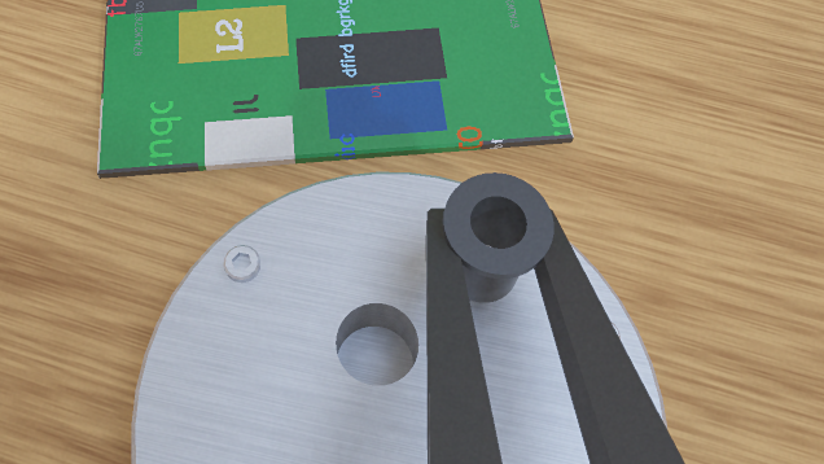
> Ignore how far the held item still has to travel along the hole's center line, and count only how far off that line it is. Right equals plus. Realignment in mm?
-14.4 mm
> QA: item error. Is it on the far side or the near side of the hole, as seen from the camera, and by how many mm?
Far side, 17.1 mm
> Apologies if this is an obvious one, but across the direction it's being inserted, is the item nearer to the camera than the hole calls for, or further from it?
further
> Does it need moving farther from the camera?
No.
